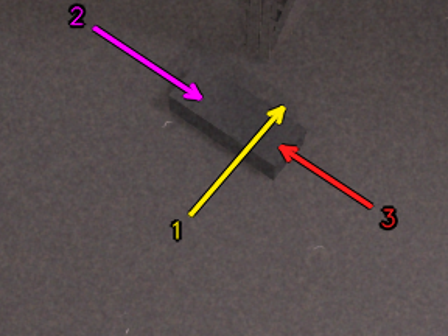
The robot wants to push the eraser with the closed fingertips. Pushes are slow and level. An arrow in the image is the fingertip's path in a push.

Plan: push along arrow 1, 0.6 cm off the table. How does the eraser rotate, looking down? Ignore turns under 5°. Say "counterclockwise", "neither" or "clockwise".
counterclockwise
